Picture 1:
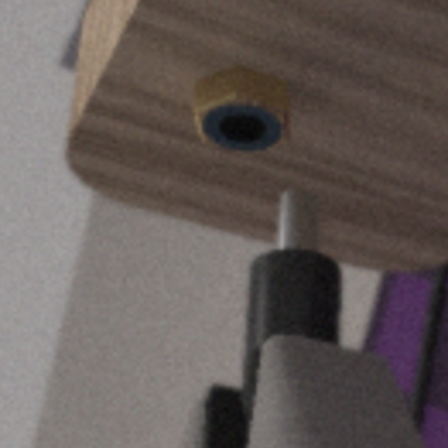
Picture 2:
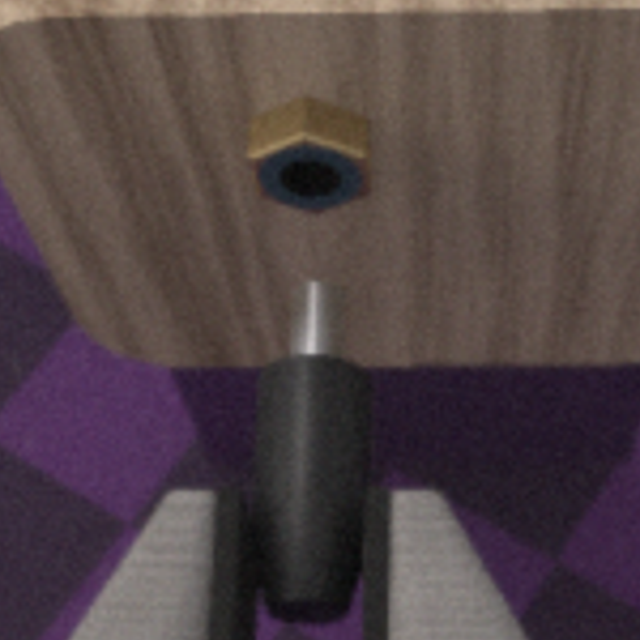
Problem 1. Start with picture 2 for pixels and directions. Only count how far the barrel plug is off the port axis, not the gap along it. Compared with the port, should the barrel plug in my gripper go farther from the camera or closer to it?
It should go closer to the camera.
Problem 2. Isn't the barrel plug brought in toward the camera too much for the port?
No
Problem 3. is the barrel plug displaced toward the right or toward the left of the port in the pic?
toward the right
